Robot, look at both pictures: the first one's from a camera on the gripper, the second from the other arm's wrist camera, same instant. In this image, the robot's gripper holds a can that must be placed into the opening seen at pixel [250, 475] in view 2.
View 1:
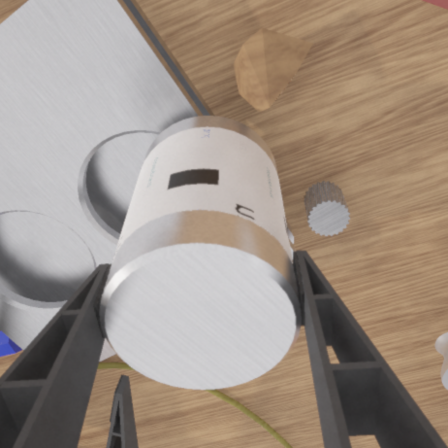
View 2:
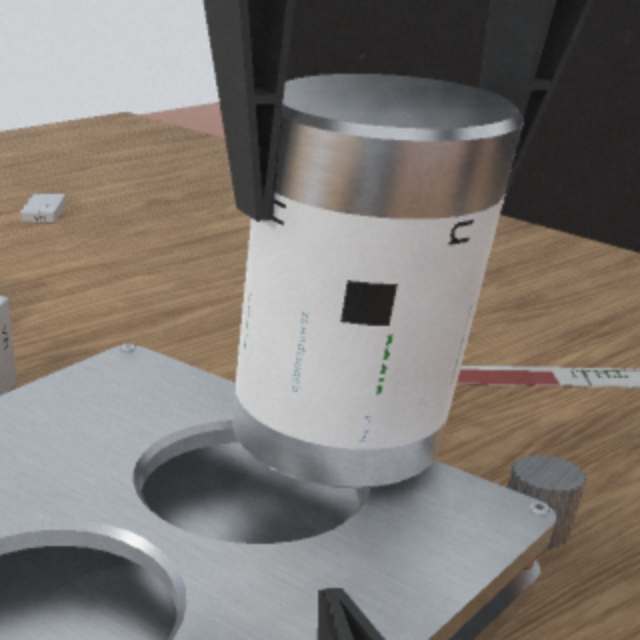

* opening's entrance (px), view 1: (148, 197)
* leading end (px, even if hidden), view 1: (209, 177)
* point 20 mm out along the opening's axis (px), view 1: (140, 218)
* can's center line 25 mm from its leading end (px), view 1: (208, 206)
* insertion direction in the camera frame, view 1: [0.04, -0.53, 0.85]
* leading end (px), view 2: (333, 435)
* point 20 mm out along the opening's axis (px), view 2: (253, 413)
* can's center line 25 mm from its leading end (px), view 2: (346, 360)
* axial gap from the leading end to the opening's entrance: 2.6 mm
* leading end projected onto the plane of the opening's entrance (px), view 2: (332, 442)
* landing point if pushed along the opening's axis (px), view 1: (210, 174)
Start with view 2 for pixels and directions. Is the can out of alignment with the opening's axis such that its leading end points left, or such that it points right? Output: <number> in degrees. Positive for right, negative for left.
-2.7
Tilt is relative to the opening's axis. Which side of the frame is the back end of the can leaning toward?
Right
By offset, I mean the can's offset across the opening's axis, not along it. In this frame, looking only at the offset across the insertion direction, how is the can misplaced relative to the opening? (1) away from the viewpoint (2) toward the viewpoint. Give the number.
1
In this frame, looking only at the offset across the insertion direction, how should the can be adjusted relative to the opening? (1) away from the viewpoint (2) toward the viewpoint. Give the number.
2
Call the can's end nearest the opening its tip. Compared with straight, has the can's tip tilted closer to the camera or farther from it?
Farther from the camera.
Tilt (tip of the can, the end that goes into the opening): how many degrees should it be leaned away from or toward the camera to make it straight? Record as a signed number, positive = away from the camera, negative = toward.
-1.5°
